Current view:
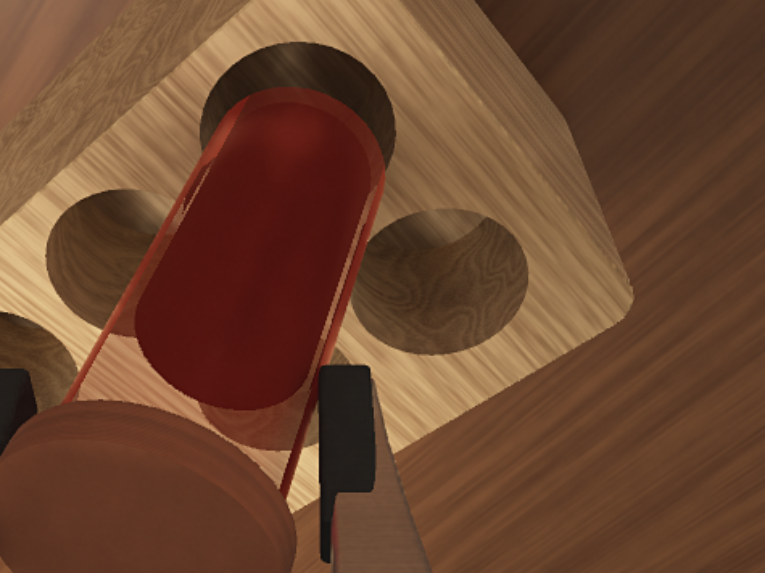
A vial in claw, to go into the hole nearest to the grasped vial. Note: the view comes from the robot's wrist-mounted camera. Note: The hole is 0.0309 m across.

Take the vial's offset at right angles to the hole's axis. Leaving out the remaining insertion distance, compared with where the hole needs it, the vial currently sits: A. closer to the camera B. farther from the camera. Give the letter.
B
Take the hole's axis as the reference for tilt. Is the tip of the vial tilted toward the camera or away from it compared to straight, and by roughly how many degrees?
Toward the camera, 2°
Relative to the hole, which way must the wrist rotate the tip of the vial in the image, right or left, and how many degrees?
Left, 12 degrees
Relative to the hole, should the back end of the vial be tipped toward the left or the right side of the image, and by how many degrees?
Toward the right side, 12 degrees
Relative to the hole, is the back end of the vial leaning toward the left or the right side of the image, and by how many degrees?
Toward the left side, 12 degrees
